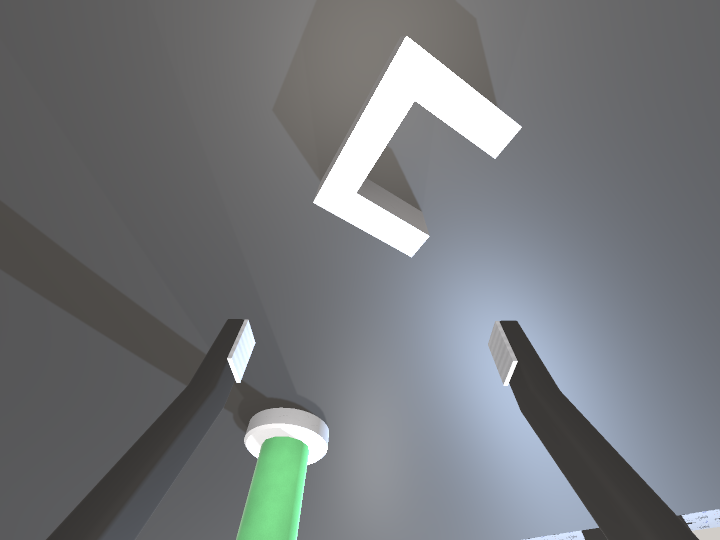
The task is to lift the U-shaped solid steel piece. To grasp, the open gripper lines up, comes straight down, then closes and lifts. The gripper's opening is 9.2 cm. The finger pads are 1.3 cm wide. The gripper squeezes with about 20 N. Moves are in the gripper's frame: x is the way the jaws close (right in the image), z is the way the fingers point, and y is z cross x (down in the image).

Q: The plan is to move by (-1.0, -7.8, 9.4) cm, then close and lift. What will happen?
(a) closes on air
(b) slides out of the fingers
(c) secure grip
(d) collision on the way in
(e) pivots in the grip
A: d

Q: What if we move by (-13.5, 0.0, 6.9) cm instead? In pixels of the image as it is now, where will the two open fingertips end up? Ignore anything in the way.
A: (58, 242) and (214, 241)

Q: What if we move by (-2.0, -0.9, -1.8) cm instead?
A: (170, 352) and (451, 355)

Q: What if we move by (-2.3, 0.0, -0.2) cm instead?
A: (192, 335) and (432, 336)

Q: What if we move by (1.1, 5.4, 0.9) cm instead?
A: (301, 393) and (484, 396)

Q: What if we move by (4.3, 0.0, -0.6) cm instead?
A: (363, 342) and (616, 344)

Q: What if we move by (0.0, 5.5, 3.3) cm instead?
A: (289, 355) and (451, 357)

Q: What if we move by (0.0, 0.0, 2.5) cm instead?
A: (268, 291) and (473, 291)

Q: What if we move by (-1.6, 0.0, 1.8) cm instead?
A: (229, 300) and (440, 301)
